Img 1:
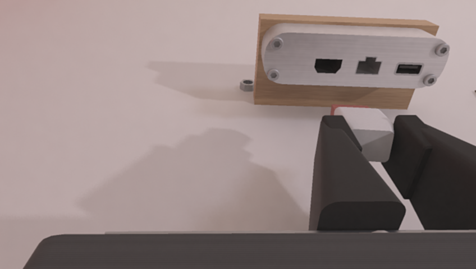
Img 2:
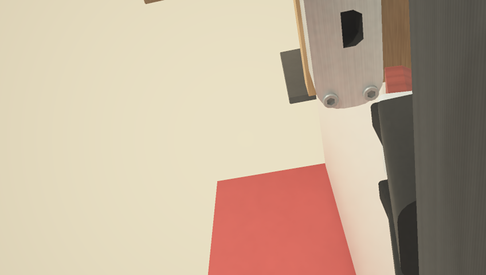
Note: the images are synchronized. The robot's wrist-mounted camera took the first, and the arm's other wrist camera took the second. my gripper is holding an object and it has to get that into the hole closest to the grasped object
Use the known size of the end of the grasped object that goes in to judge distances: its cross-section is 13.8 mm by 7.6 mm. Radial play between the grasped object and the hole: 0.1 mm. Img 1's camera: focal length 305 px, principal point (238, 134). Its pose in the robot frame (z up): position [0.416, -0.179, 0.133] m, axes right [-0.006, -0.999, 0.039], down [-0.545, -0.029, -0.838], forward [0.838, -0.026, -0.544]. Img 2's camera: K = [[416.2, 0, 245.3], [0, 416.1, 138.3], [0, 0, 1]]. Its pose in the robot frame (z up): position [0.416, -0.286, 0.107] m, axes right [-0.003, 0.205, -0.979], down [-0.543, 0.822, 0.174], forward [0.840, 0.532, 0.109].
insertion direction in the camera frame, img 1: [0.00, -0.55, 0.84]
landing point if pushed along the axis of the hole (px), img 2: (361, 33)
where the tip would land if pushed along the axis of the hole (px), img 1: (321, 72)
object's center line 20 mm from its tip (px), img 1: (359, 131)
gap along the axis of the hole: 44.9 mm
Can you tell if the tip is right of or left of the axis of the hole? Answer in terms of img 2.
right
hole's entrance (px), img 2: (352, 28)
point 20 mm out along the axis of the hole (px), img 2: (365, 48)
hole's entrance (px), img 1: (327, 66)
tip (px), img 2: (399, 85)
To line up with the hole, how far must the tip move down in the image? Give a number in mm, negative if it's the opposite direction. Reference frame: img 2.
-1.7
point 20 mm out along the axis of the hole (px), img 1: (338, 81)
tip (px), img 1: (347, 113)
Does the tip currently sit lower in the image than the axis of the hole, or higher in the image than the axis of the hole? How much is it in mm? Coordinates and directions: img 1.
3.3 mm lower
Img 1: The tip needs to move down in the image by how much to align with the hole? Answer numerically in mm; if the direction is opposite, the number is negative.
-3.3
